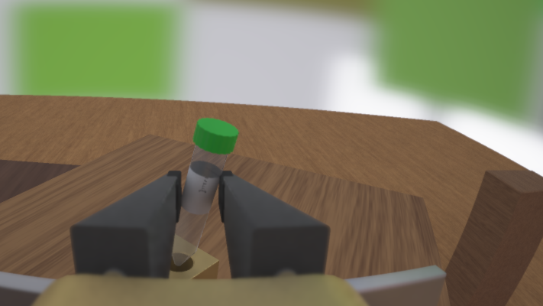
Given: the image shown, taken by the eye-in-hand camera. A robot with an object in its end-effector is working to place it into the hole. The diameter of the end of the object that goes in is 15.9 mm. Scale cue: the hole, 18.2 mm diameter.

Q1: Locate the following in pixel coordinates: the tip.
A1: (177, 263)
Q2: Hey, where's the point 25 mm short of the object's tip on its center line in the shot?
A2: (187, 231)
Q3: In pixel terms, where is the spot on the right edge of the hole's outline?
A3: (193, 262)
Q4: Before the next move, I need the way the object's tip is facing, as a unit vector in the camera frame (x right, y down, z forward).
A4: [-0.24, 0.89, 0.39]
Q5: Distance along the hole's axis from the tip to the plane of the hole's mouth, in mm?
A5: 1 mm
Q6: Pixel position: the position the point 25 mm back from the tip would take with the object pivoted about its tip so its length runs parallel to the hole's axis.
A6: (179, 228)
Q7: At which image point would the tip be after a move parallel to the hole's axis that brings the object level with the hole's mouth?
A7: (177, 264)
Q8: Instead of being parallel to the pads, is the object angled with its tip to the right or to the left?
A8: left
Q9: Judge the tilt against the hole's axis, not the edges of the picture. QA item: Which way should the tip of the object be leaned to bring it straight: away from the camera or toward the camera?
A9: The tip should be leaned 5° toward the camera.
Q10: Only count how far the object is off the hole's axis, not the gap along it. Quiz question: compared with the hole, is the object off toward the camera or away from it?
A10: Toward it
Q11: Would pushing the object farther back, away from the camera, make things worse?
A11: No
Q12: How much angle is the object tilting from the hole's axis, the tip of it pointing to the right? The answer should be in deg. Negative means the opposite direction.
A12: -10
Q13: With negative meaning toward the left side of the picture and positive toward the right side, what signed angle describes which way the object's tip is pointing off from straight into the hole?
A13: -10°
